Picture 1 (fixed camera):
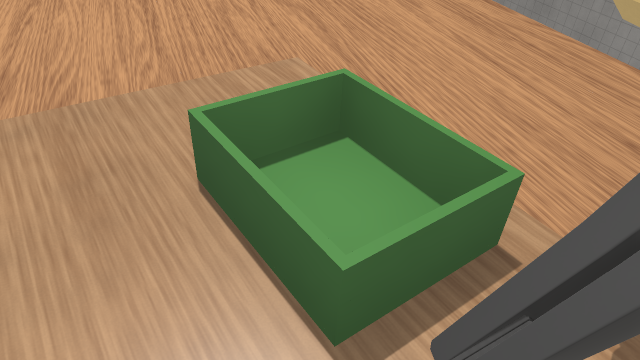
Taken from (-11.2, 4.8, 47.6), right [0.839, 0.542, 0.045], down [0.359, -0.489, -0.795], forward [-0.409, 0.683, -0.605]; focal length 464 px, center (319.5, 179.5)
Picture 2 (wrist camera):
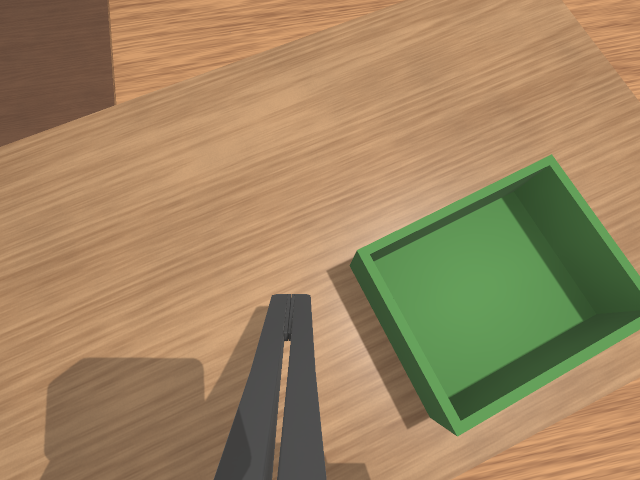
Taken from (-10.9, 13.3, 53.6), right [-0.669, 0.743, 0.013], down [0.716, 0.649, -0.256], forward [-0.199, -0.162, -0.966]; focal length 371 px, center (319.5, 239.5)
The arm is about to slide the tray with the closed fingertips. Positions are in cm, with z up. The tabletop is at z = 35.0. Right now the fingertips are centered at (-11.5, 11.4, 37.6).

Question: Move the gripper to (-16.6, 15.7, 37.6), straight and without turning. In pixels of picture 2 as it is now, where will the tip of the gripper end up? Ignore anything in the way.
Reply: (442, 275)

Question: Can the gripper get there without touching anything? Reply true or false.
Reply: false

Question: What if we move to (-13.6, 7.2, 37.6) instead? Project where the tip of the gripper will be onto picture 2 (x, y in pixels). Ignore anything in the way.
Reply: (254, 199)

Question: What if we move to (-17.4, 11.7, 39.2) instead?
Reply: (390, 194)

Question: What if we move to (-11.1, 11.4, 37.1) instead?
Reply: (285, 306)

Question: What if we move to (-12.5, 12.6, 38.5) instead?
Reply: (327, 295)

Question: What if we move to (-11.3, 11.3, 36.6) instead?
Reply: (287, 300)

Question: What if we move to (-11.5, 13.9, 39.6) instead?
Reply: (337, 337)
